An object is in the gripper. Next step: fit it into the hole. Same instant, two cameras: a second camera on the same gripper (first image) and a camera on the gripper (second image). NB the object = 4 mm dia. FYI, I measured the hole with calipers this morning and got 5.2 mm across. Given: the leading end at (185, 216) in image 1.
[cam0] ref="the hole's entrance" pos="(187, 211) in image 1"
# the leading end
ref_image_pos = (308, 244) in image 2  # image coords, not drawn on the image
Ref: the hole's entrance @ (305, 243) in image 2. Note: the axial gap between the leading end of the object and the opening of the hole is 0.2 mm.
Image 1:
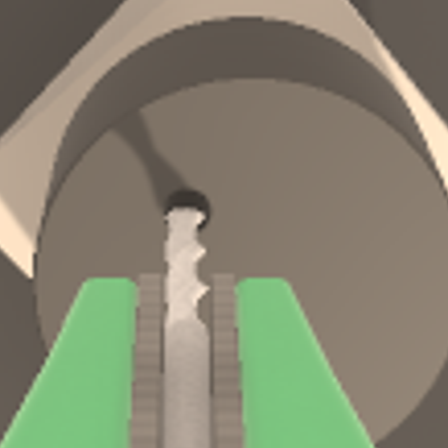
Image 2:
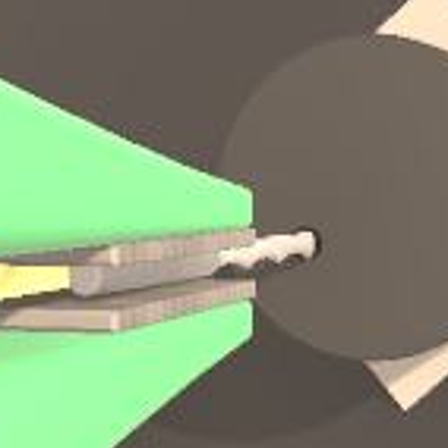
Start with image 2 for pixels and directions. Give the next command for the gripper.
It's lined up and straight, so guide it straight in.
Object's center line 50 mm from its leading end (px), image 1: (186, 429)
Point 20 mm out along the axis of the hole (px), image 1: (187, 282)
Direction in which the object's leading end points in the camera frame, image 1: [-0.03, -0.50, 0.87]
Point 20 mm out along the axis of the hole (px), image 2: (245, 252)
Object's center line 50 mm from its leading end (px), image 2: (125, 270)
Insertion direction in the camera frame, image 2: [0.24, 0.00, 0.97]
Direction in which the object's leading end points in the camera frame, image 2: [0.24, 0.00, 0.97]
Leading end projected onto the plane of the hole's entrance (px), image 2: (308, 244)
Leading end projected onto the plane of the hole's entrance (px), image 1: (185, 215)
